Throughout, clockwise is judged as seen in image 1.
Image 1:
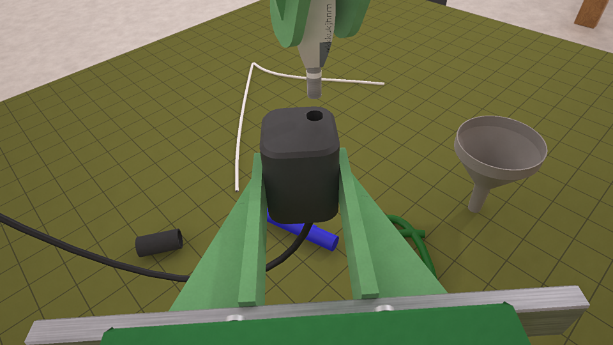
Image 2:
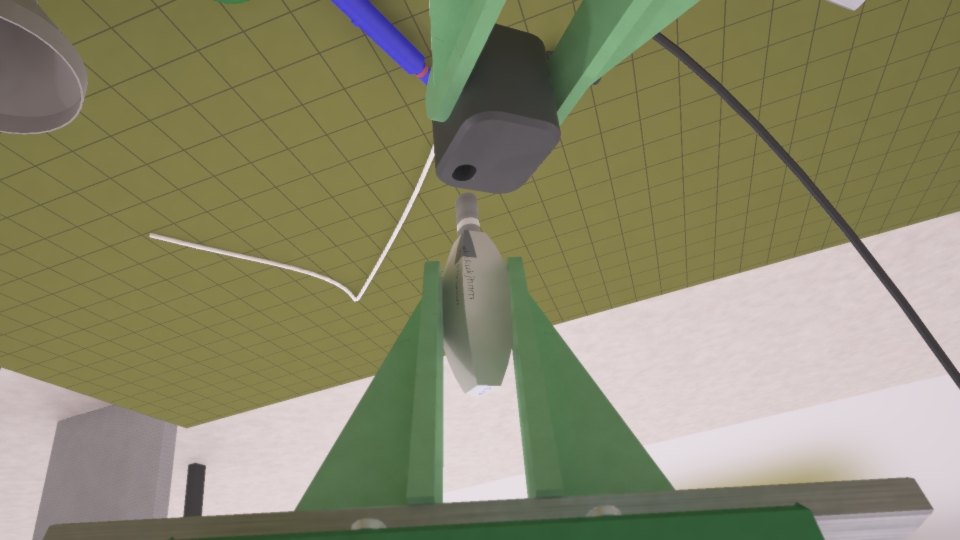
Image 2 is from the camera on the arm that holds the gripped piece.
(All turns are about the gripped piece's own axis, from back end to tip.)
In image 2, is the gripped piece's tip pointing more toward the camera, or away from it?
Away

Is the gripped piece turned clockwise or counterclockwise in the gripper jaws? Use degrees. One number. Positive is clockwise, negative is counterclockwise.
24

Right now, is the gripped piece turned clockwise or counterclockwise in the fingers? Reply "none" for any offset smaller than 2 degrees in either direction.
Clockwise
